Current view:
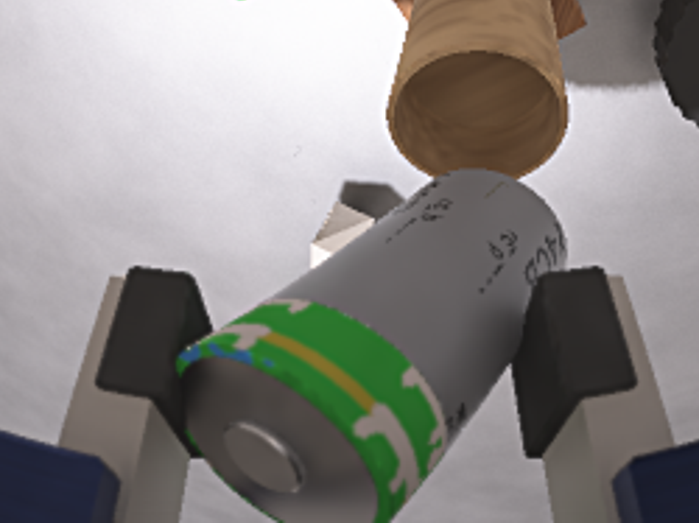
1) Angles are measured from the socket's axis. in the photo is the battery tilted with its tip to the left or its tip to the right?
right

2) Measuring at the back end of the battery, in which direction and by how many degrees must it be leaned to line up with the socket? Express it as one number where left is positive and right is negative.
-21°

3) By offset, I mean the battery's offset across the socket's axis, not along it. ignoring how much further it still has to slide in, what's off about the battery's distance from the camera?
it's too far

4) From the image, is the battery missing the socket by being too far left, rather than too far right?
No

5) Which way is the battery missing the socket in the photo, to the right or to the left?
It's missing it to the right.

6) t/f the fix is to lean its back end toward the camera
false

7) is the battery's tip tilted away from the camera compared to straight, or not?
yes
